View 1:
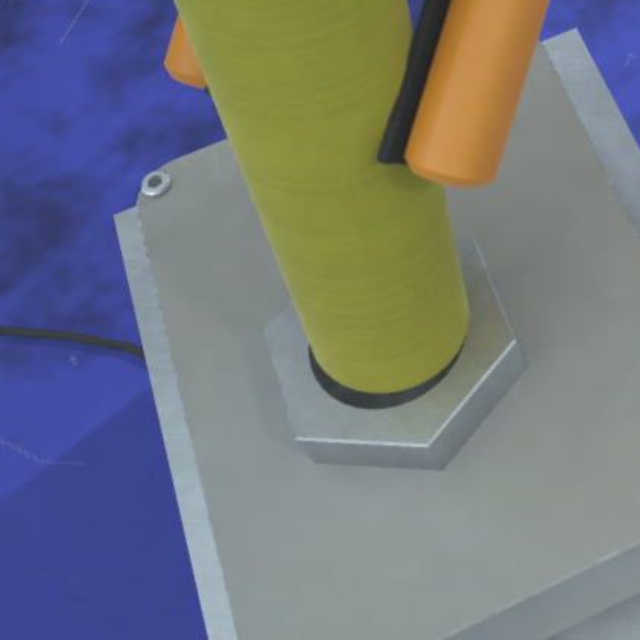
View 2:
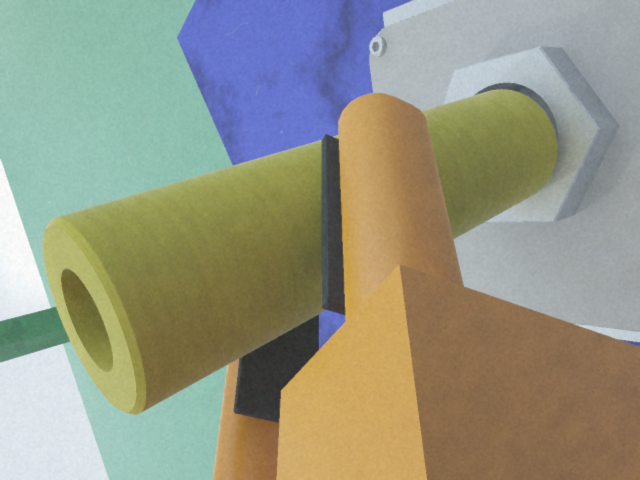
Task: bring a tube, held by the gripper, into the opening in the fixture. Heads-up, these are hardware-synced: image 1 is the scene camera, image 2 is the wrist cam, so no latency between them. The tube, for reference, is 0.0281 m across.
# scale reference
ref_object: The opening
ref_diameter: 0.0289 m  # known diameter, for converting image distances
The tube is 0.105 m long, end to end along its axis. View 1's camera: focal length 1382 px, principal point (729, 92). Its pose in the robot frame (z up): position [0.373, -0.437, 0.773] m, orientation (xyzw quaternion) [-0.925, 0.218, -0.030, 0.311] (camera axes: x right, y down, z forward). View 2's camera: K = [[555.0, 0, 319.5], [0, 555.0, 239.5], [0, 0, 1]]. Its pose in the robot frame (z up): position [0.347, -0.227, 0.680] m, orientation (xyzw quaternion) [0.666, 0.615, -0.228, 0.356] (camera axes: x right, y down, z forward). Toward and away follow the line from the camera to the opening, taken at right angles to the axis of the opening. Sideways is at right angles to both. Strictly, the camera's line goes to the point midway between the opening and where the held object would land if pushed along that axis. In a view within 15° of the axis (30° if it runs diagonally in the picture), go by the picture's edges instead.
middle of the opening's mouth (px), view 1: (388, 334)
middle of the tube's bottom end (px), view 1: (389, 321)
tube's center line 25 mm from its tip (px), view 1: (367, 246)
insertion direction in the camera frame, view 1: [0.08, 0.59, 0.80]
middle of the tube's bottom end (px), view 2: (501, 147)
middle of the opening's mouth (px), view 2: (501, 142)
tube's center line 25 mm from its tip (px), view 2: (441, 172)
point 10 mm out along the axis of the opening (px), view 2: (479, 145)
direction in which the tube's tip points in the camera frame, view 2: [0.72, -0.32, 0.61]
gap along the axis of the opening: 2.0 mm
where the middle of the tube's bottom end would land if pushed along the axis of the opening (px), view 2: (505, 146)
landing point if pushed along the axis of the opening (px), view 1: (393, 326)
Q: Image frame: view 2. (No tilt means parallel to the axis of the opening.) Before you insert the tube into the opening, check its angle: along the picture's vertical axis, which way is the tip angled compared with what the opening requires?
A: Up
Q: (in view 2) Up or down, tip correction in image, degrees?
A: Down 8°
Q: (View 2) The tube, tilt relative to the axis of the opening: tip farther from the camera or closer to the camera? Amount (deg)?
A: 1° closer
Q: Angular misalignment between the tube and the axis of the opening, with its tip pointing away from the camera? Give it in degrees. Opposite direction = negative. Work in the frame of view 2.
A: -1
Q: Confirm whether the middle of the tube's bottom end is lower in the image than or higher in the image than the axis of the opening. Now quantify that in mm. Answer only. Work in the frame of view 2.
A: 1.3 mm lower
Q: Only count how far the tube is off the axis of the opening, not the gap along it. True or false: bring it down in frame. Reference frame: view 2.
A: False
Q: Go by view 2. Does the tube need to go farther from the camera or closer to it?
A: Farther from the camera, by 1.0 mm.
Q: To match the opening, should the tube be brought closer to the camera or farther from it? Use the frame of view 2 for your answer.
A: Farther
